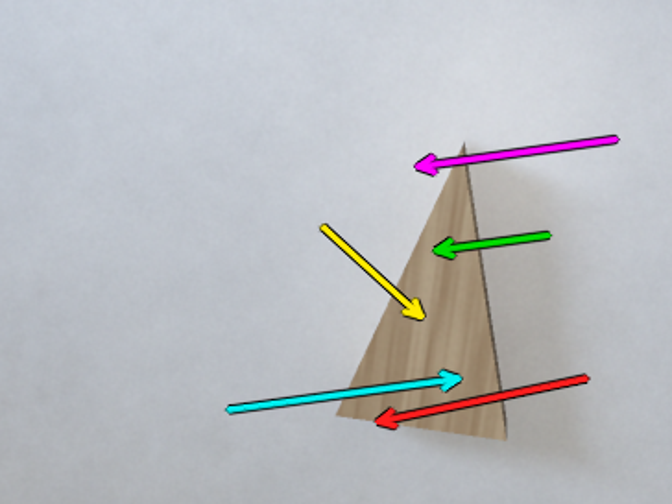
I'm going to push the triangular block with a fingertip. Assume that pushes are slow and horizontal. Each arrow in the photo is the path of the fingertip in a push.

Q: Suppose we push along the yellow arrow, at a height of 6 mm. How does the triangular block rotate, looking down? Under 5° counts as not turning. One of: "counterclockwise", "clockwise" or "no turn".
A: no turn
